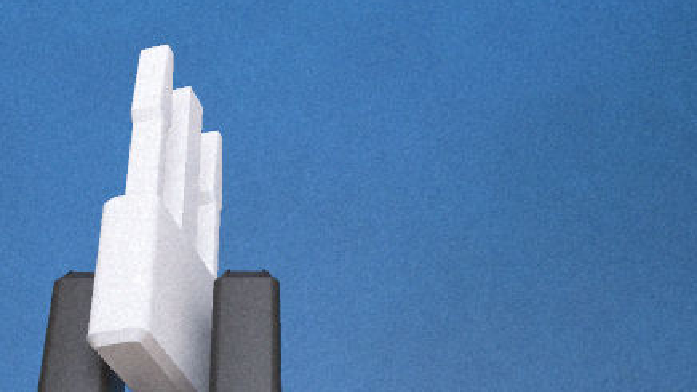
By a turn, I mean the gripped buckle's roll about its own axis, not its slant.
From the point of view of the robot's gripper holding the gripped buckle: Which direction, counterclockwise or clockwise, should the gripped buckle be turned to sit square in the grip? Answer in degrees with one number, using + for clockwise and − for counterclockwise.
16.4
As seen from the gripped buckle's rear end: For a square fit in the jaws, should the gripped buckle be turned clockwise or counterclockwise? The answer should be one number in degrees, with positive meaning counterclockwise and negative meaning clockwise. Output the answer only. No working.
-16.4
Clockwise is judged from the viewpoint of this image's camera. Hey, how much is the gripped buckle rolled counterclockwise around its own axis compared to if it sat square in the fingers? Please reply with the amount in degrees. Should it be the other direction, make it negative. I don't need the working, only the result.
16.4
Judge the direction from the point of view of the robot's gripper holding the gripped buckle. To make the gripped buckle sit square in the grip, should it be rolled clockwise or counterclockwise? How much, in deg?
clockwise, 16.4 degrees
